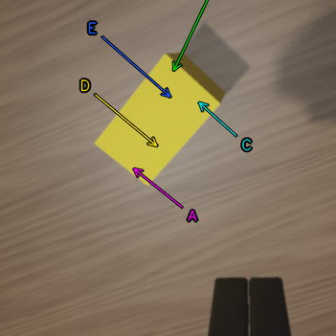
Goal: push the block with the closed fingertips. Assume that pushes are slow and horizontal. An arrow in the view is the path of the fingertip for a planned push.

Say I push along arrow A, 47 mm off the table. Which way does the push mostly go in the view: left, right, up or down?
left

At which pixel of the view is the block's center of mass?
(166, 115)

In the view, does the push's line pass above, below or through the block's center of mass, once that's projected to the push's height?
Below it

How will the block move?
It slides, and turns clockwise by about 25° (seen from above).
